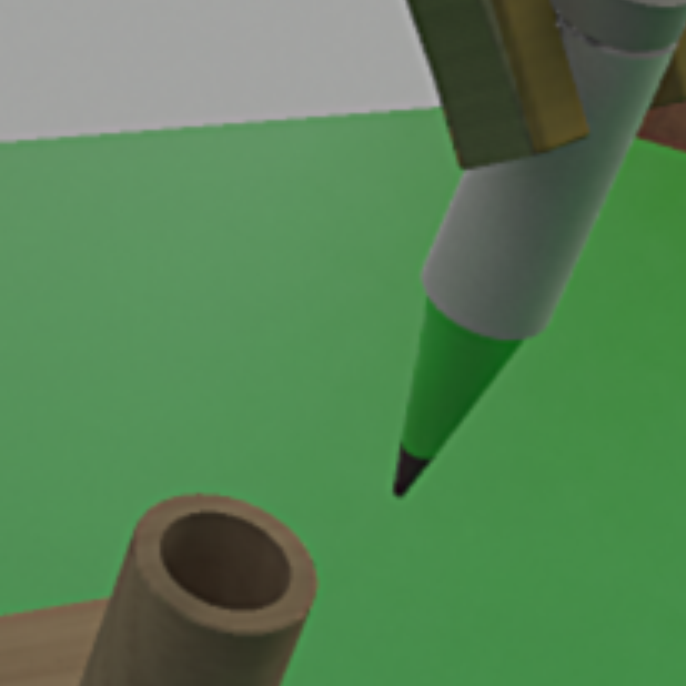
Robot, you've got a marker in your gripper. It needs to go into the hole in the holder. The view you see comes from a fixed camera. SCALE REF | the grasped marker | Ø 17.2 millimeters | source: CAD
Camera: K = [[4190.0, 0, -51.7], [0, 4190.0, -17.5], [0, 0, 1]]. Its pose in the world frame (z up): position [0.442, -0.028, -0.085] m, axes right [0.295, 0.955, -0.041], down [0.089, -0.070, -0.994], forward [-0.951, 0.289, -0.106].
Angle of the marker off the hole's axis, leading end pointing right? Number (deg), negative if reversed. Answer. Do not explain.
-2
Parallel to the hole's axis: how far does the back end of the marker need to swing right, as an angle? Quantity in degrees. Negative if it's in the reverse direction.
-2
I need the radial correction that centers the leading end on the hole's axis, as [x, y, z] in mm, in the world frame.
[0.9, -21.1, 1.8]
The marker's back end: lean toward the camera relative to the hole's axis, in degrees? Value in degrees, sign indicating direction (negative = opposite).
-3
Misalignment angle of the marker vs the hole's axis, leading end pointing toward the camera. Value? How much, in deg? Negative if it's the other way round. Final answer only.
3
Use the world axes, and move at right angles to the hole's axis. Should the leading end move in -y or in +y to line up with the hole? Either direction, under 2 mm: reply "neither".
-y
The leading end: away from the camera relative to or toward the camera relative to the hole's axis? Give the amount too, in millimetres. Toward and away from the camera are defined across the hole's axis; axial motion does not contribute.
away, 11.7 mm
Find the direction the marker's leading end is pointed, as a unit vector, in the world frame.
[-0.53, -0.14, -0.83]
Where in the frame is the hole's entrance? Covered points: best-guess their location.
(225, 560)
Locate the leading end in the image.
(398, 493)
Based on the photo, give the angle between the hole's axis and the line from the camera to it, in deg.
48°
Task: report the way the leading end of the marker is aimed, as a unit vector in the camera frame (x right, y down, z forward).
[-0.26, 0.79, 0.55]
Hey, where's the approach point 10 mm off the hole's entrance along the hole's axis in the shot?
(245, 506)
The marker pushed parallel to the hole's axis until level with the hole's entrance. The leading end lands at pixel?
(373, 555)
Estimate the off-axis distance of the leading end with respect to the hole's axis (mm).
21.2 mm
